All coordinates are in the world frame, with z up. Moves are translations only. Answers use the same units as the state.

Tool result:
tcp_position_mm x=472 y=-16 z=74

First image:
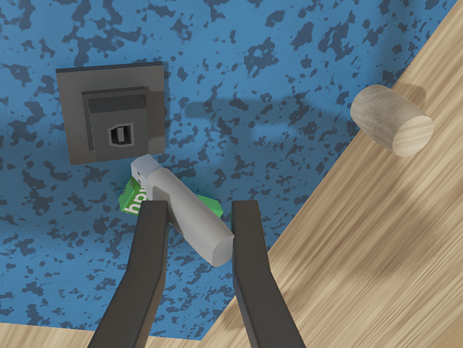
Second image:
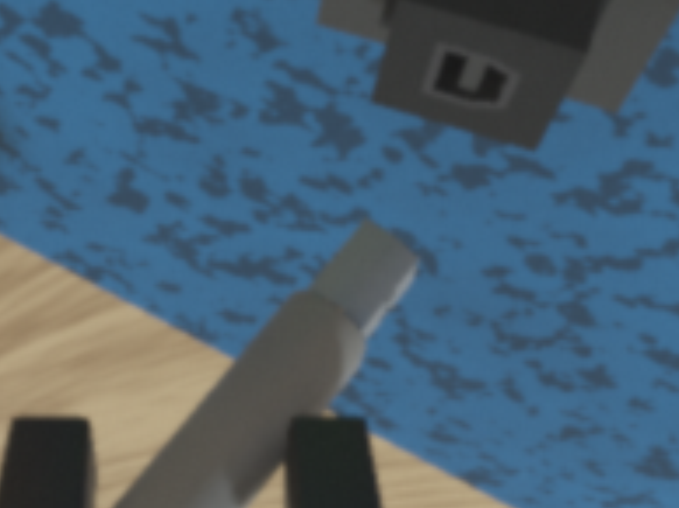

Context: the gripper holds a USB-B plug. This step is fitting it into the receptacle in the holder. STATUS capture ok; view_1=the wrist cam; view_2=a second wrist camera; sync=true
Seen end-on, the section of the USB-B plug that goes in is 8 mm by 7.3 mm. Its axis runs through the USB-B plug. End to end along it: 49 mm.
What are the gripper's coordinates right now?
x=472 y=-16 z=74
